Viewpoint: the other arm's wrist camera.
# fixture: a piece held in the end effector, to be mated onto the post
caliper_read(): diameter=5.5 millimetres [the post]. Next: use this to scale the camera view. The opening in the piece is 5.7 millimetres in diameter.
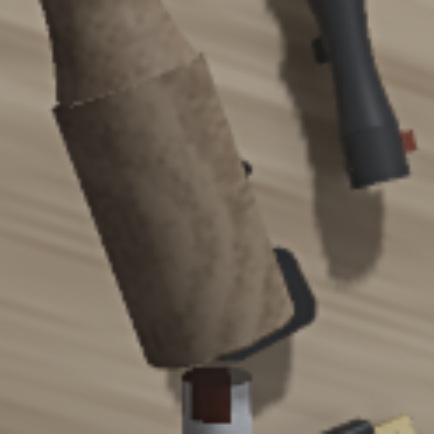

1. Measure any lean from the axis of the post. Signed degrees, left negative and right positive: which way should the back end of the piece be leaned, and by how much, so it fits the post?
+19.8°
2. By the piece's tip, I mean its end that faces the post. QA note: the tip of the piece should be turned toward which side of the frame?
Left
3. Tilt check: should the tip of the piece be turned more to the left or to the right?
left
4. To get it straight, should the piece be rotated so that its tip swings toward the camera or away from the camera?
Away from the camera
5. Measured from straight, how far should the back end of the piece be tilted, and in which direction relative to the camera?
3.0°, toward the camera
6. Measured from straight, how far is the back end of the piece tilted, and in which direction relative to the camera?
3.0°, away from the camera
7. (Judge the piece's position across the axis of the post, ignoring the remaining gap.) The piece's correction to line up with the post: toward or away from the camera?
Toward
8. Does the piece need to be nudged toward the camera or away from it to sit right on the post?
Toward it
